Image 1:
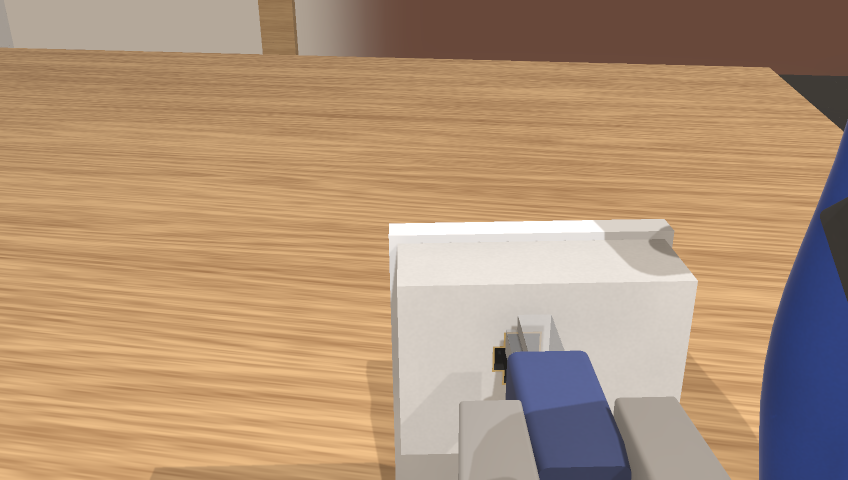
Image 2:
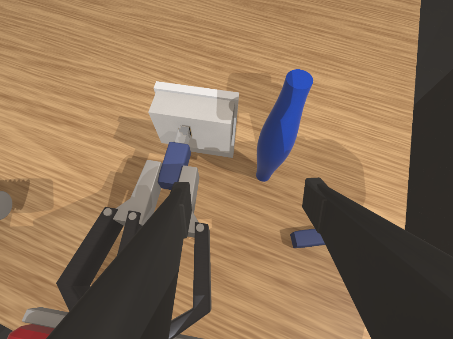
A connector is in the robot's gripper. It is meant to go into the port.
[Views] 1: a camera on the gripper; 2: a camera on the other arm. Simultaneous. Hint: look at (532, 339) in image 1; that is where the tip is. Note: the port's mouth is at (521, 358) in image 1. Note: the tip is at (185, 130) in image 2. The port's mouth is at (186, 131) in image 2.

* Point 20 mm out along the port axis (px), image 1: (537, 417)
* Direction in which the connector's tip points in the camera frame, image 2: [0.16, -0.89, 0.43]
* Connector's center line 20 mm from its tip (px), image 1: (550, 398)

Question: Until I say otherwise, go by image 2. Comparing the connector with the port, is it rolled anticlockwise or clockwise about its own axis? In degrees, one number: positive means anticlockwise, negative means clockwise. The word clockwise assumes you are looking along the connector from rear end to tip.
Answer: 0
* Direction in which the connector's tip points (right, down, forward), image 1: [-0.02, -0.40, 0.92]
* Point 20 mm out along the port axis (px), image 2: (179, 153)
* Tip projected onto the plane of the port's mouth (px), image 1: (529, 329)
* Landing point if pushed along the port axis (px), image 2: (186, 126)
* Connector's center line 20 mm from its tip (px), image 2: (178, 153)

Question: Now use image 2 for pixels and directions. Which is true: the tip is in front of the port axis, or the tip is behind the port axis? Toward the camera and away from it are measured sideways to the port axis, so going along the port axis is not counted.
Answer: In front

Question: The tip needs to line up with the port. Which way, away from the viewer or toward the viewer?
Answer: Away

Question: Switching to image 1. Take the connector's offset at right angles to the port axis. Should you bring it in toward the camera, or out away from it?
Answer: Out away from it

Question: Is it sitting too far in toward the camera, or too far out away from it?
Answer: Too far in toward the camera

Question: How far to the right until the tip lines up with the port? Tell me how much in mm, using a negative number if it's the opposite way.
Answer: -3.3

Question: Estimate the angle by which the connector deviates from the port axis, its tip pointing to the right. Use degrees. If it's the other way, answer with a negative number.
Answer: 0
